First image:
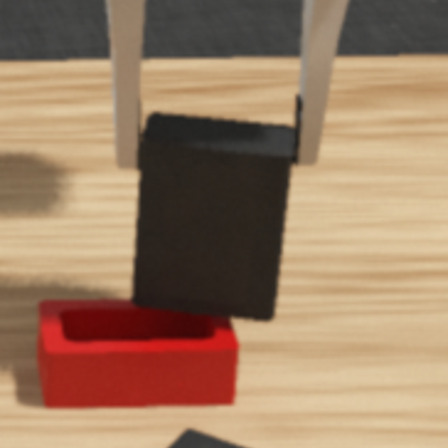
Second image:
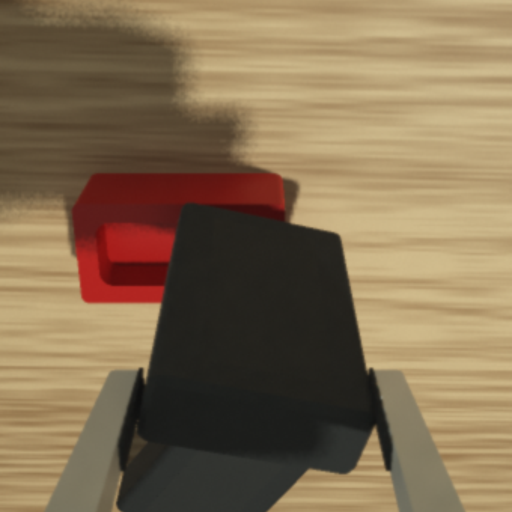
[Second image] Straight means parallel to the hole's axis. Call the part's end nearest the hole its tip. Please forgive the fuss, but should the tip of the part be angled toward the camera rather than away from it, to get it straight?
No

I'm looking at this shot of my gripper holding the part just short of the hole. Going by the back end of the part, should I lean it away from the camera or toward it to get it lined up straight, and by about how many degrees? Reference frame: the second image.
Toward the camera, 5°

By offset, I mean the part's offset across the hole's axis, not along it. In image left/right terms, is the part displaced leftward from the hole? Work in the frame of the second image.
No

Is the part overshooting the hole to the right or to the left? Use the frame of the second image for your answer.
right

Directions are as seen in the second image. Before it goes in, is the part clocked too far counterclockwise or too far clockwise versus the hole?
clockwise

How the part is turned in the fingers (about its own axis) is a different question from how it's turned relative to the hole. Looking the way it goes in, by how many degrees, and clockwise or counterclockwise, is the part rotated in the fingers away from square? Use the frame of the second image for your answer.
It's rotated 14° clockwise away from square.

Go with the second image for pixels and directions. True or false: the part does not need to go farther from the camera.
False
